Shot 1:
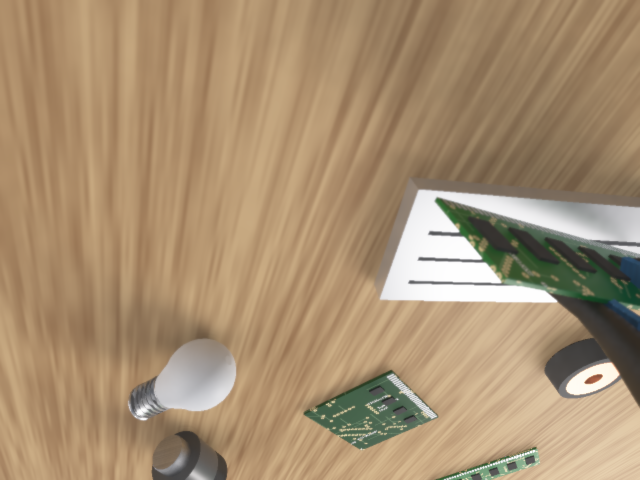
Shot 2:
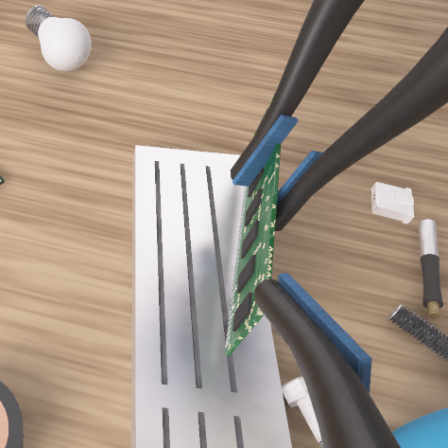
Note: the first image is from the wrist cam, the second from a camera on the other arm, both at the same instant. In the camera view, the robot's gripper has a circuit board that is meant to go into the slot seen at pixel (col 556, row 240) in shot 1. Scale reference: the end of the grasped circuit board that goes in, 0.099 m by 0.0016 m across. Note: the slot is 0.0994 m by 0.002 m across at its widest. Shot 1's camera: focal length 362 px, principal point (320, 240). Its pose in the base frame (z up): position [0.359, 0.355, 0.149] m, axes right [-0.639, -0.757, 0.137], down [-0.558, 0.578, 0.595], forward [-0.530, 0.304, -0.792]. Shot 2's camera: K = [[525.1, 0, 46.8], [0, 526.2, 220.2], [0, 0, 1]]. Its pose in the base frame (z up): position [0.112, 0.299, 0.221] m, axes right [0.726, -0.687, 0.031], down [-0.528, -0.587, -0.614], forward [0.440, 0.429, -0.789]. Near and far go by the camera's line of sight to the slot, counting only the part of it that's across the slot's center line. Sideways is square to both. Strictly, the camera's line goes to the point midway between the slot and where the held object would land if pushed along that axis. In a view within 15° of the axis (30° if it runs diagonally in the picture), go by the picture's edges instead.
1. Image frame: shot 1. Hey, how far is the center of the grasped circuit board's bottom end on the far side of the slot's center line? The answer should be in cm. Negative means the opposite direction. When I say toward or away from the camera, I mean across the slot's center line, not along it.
-1.1
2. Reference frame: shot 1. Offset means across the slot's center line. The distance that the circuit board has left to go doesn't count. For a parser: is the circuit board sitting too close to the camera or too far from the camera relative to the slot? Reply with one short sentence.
It is too close to the camera.
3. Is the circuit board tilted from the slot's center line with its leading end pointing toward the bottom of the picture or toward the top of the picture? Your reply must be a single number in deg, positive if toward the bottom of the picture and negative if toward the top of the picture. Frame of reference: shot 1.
1
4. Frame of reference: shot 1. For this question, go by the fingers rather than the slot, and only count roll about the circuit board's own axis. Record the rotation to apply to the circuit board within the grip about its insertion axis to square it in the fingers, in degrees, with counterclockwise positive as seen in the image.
+29°
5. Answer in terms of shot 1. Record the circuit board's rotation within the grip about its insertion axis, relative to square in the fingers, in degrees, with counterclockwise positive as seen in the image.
-29°
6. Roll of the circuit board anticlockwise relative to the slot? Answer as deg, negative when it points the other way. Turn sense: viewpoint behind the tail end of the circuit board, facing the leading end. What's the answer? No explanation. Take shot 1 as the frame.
-12
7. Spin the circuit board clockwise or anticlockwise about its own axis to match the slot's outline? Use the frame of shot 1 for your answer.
anticlockwise
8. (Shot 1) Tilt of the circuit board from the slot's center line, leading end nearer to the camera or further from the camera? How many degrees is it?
nearer, 1°
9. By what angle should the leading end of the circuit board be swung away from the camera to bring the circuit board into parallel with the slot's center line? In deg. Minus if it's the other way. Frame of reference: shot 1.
1
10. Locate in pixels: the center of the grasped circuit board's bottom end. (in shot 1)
(558, 233)
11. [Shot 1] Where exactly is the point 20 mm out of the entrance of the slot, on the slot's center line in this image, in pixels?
(597, 278)
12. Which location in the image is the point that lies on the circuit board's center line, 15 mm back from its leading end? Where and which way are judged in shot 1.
(594, 262)
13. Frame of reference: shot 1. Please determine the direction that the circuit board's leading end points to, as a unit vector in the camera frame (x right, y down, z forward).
[-0.17, -0.59, 0.79]
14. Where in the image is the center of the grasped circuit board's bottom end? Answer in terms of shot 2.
(240, 235)
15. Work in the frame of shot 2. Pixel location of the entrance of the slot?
(218, 261)
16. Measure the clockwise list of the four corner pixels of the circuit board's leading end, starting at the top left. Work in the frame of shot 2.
(249, 148), (252, 149), (230, 349), (225, 347)
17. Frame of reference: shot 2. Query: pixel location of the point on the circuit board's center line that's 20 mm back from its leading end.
(260, 201)
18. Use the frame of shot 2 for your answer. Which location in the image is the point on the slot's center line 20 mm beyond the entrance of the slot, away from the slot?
(235, 229)
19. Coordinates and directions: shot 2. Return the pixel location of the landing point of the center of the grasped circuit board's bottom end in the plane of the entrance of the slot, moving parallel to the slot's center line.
(235, 245)
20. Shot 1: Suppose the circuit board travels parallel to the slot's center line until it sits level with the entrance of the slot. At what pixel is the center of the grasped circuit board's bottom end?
(546, 222)
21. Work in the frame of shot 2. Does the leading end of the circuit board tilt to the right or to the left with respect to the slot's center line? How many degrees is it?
left, 1°
